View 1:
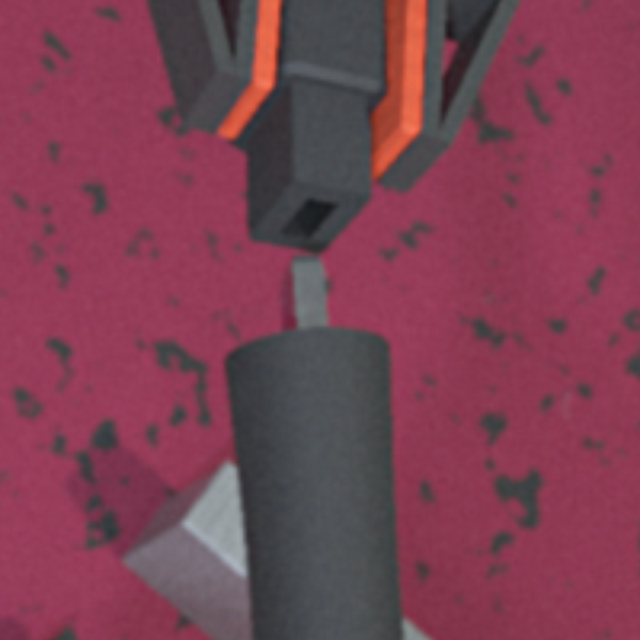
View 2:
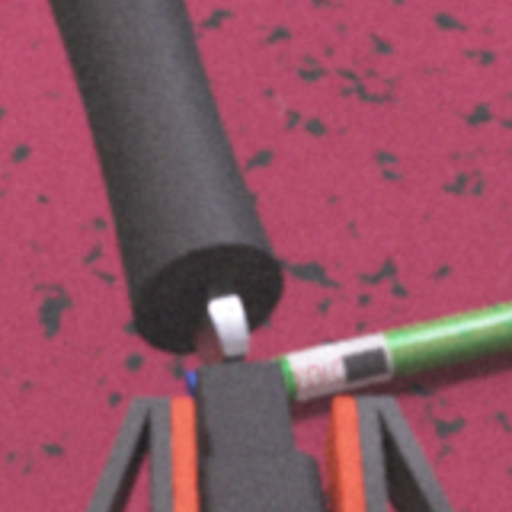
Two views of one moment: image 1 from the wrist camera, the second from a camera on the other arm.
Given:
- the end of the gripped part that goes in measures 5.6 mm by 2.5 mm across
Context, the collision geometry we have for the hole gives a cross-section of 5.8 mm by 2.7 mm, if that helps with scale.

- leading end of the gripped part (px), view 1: (300, 264)
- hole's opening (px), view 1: (308, 218)
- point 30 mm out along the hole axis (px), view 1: (318, 579)
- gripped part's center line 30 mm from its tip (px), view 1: (327, 636)
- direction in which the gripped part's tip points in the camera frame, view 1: [-0.07, -0.99, 0.08]
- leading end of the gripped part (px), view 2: (229, 370)
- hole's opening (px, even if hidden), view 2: (235, 393)
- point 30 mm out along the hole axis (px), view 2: (191, 104)
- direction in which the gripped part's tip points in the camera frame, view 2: [0.19, 0.74, -0.64]
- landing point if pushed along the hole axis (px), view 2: (234, 403)
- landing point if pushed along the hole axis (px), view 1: (299, 228)

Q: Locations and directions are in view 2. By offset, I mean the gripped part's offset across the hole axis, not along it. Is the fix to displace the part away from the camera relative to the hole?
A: No

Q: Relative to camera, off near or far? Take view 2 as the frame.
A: Far

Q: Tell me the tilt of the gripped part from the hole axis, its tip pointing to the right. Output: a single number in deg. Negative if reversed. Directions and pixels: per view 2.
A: 7

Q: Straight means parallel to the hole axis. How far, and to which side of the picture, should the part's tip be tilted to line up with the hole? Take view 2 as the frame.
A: 7° to the left

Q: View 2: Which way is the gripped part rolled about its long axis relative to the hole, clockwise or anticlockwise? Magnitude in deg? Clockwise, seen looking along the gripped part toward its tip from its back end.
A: anticlockwise, 12 degrees

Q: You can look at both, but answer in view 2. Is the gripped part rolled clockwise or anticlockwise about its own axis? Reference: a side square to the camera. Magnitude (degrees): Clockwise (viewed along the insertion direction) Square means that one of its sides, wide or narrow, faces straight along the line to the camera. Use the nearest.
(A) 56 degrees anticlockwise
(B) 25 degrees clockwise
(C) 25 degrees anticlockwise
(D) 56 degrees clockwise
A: C

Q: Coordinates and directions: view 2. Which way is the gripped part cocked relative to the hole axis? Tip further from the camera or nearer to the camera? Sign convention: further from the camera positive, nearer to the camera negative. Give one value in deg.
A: -6

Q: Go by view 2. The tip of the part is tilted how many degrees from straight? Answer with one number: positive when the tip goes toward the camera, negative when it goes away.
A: +6°
